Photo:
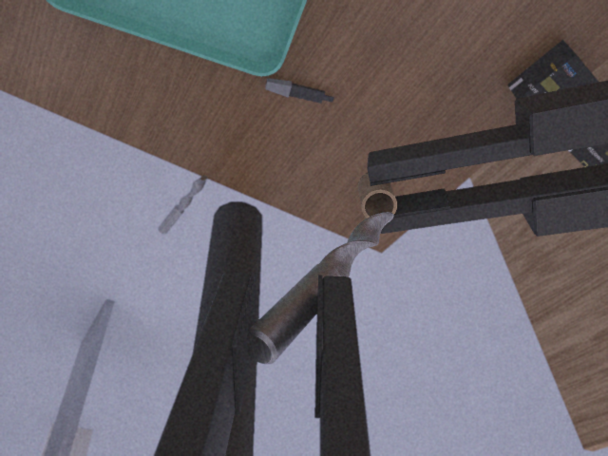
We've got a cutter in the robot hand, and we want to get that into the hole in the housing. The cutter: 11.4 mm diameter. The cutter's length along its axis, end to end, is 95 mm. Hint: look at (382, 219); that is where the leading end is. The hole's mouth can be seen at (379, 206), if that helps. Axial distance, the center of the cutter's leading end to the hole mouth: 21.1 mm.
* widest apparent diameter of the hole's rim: 29 px
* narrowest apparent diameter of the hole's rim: 26 px
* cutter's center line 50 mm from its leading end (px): (331, 273)
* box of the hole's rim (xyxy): [364, 192, 393, 219]
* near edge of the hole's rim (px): (375, 193)
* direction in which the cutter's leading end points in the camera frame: [0.49, -0.39, 0.78]
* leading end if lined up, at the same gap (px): (384, 226)
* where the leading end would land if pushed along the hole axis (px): (377, 199)
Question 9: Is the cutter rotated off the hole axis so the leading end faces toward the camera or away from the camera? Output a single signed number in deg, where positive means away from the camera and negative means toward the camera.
9
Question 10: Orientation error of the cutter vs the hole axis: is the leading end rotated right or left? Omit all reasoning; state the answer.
right
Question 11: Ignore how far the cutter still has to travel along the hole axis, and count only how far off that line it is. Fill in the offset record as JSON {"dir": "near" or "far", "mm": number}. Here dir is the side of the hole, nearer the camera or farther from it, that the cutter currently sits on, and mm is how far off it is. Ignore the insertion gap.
{"dir": "near", "mm": 3.5}
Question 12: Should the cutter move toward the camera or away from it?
away
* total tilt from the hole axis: 27 degrees
